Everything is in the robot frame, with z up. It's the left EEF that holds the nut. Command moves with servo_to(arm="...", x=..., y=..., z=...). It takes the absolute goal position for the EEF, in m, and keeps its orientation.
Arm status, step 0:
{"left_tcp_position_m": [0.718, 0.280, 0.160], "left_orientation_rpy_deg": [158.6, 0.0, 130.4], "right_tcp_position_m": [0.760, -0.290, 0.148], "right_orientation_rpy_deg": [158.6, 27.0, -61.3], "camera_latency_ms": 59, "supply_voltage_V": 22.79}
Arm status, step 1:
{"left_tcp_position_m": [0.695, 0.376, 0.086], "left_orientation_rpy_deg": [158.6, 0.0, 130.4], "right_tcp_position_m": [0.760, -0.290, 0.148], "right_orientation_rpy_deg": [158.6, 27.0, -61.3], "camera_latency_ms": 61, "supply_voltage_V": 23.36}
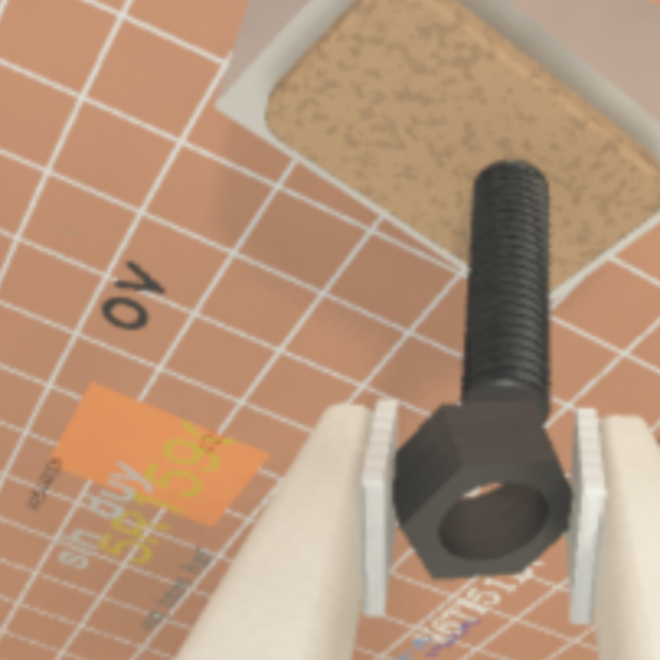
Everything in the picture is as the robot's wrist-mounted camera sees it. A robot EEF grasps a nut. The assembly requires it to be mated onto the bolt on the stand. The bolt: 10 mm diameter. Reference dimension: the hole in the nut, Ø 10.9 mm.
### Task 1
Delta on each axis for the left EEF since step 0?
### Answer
[-0.023, 0.096, -0.074]
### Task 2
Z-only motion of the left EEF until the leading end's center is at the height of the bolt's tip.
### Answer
servo_to(arm="left", x=0.695, y=0.376, z=0.076)
